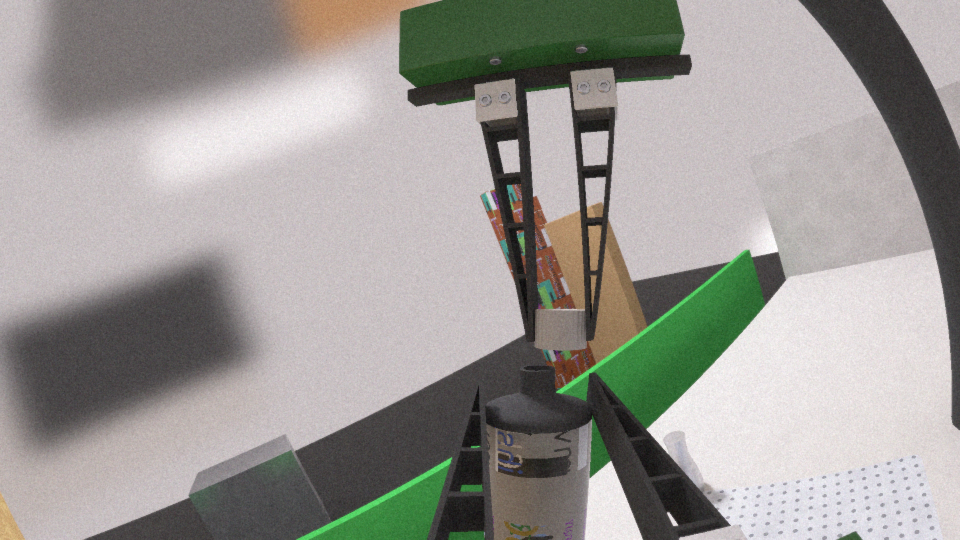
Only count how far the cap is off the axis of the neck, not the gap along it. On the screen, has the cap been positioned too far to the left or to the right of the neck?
It has been positioned too far to the right.

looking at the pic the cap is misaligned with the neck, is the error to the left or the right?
to the right

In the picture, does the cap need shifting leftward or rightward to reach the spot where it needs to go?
It needs shifting leftward.

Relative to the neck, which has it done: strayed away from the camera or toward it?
away

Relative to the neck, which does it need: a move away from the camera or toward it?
toward
